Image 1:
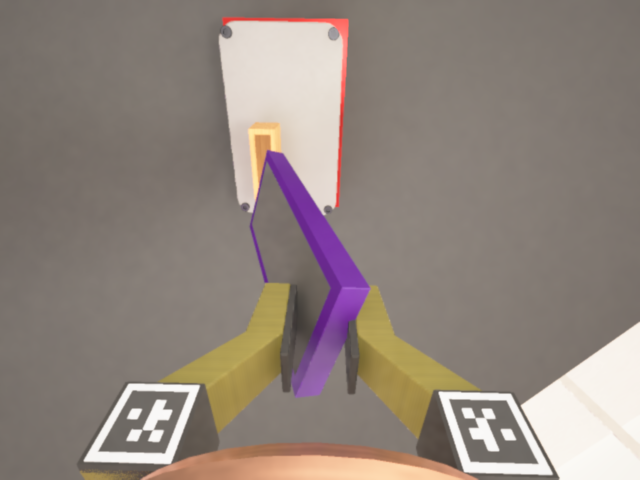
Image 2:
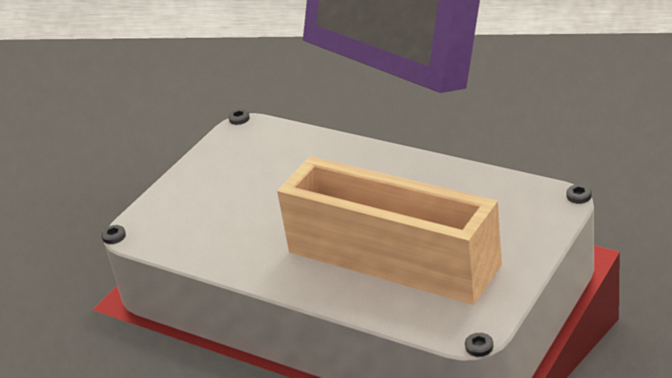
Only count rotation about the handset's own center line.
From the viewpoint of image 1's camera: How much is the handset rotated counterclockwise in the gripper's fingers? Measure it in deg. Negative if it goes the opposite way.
-17
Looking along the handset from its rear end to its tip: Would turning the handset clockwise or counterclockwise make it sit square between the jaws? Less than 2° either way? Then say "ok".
Counterclockwise
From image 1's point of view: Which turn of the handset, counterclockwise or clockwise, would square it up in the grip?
Counterclockwise
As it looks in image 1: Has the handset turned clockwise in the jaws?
Yes
